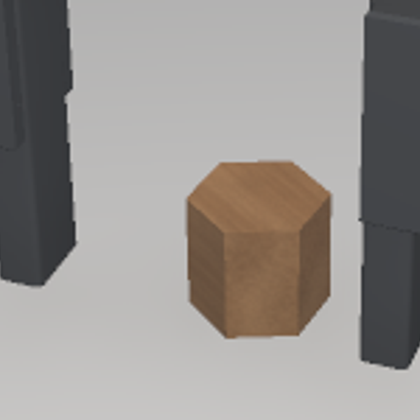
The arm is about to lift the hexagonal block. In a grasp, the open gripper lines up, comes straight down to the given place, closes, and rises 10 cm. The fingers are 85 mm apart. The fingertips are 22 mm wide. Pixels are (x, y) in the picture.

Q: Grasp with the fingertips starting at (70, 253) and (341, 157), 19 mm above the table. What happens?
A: It slips out as the fingers close.
